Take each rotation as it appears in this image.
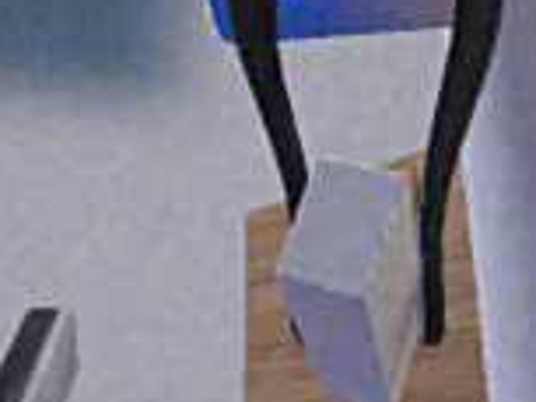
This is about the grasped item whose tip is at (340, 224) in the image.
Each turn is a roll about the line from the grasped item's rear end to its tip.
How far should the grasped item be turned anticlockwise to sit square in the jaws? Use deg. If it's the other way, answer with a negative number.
18
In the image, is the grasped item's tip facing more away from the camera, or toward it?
Toward
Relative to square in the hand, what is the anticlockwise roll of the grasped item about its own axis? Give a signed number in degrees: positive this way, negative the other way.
-18
